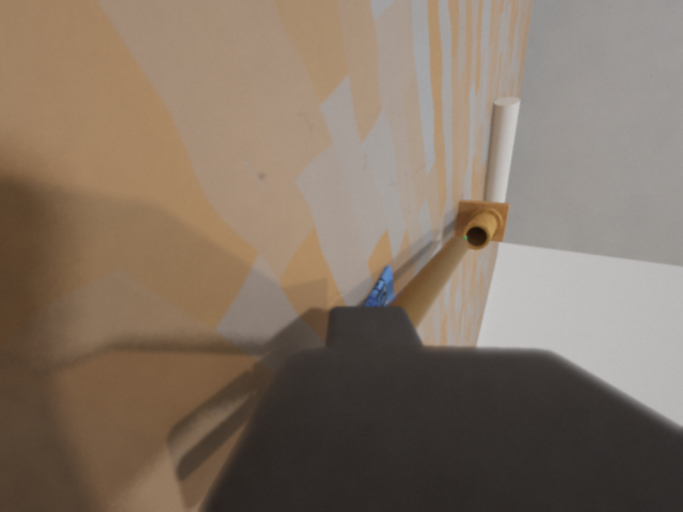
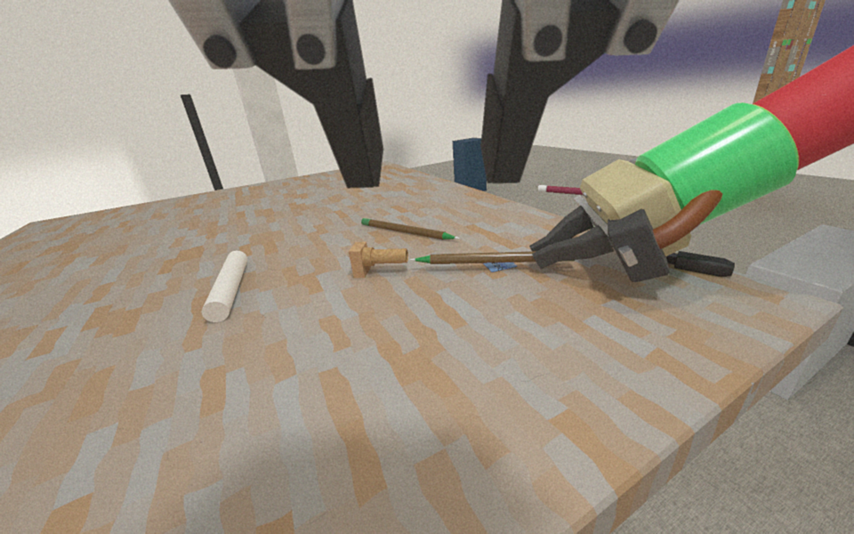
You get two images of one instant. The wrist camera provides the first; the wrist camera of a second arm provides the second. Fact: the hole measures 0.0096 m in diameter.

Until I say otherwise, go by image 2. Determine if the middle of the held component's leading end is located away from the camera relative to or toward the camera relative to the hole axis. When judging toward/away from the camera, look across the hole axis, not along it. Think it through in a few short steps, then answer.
Image 2: leading end at (409, 259), hole at (407, 255)
Image 1: leading end at (465, 236), hole at (475, 236)
Let g be the gap along the axis, d the offset away from image 2's camera, and s the offset downward in image 2
s ≈ 3.8 mm
In image 2 it looks 2.4 mm out along the axis: 0.98 g + 0.2 d = 2.4
In image 1 it looks 2.3 mm out along the axis: 0.25 g + 0.97 d - 0.04 s = 2.3
Solving: g = 2.0 mm, d = 2.0 mm
Answer: Away

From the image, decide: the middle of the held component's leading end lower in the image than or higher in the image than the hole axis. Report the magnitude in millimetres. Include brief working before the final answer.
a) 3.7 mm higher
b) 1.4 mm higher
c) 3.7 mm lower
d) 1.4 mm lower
Leading end at (409, 259), hole at (407, 255)
Gap along the axis ≈ 2.0 mm
Pushed straight in, it lands at (407, 259)
Its miss has a component of 4.2 px down in the image
Scale that way ≈ 1.13 px/mm
Offset = 4.2 / 1.13 = 3.7 mm
Answer: c
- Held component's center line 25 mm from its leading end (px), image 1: (454, 250)
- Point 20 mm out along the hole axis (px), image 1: (468, 247)
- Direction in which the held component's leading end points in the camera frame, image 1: [0.49, -0.28, 0.82]
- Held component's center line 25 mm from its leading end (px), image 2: (437, 259)
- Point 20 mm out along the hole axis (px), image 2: (429, 255)
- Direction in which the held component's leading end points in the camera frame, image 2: [-0.99, 0.03, 0.13]
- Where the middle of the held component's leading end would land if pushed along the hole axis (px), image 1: (466, 236)
